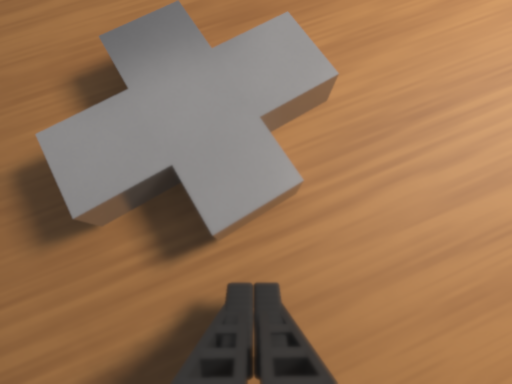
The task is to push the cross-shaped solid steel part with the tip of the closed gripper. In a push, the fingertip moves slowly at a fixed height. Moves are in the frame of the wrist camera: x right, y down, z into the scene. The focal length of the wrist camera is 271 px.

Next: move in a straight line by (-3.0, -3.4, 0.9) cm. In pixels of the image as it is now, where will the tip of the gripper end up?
(157, 175)

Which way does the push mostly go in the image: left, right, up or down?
up

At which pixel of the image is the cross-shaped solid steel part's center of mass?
(197, 115)

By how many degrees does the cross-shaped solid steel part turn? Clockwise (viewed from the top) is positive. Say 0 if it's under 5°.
21

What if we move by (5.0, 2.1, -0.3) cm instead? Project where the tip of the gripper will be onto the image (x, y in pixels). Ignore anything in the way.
(440, 377)

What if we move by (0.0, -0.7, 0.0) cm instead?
(253, 272)

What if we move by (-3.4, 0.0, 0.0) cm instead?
(130, 296)
